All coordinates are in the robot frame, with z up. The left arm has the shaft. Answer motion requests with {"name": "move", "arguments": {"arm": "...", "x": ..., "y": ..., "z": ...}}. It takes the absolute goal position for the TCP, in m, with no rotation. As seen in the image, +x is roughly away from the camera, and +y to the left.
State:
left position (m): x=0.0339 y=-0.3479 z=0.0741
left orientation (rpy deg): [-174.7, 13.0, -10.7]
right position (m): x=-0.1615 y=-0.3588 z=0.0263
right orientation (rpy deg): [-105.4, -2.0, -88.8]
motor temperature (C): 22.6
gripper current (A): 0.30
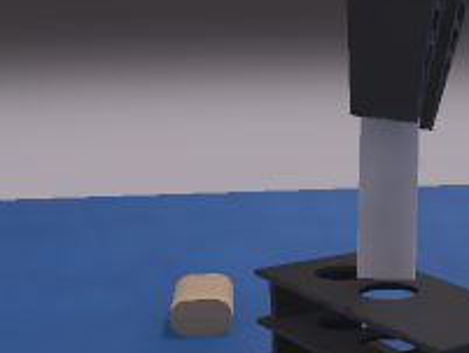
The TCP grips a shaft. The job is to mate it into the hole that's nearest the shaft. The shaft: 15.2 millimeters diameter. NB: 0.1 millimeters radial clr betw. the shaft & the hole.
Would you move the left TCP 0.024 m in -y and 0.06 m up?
{"name": "move", "arguments": {"arm": "left", "x": 0.0339, "y": -0.3719, "z": 0.1341}}
